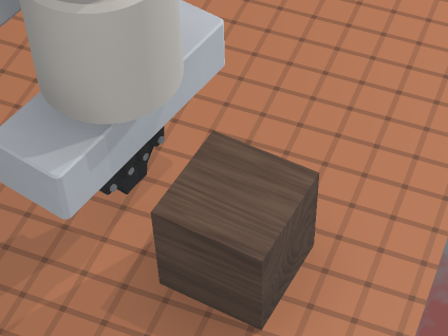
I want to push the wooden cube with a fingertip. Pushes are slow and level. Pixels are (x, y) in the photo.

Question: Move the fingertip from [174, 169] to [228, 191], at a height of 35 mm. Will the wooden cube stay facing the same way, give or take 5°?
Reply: No.
